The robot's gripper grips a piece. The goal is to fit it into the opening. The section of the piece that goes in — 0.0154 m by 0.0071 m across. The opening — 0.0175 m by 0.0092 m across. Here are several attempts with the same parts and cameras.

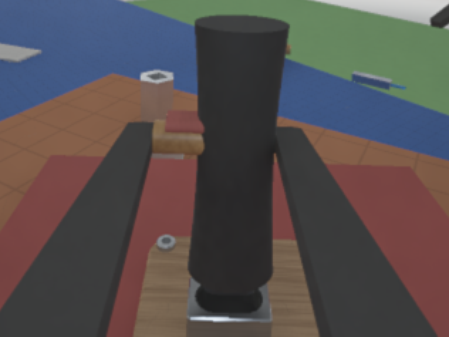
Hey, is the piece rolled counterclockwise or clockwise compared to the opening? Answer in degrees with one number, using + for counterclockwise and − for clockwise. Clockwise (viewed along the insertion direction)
0
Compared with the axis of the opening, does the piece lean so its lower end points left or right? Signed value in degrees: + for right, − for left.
0
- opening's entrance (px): (228, 296)

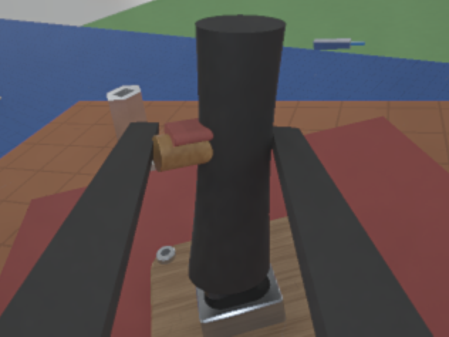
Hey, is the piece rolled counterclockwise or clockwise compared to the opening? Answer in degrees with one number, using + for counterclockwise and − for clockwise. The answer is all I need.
16
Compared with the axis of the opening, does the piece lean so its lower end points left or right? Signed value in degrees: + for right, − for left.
-12
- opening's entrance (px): (237, 289)

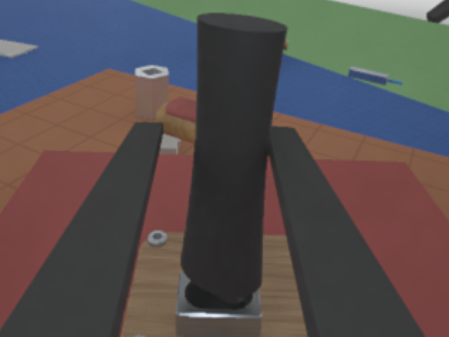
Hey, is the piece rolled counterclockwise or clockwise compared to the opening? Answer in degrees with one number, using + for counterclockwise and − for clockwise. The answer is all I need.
-28
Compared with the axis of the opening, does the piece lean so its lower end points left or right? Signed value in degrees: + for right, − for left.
-2
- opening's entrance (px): (218, 292)

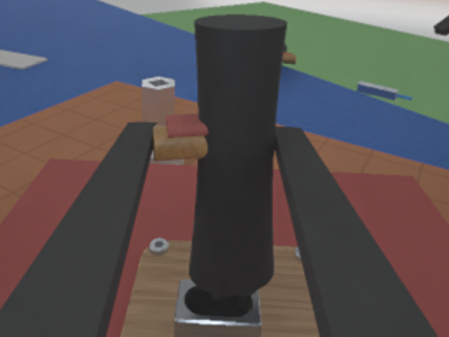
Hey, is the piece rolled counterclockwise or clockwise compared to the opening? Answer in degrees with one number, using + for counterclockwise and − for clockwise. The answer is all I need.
12
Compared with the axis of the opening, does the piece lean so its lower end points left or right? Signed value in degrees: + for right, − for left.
0
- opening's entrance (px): (218, 300)

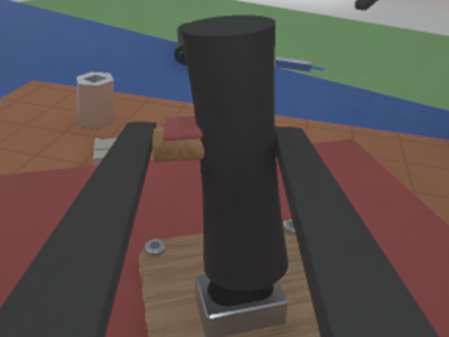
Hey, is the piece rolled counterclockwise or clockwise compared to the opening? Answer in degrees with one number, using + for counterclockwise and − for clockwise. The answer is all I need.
-15
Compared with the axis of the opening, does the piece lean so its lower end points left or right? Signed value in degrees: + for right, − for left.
6
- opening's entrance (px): (240, 287)
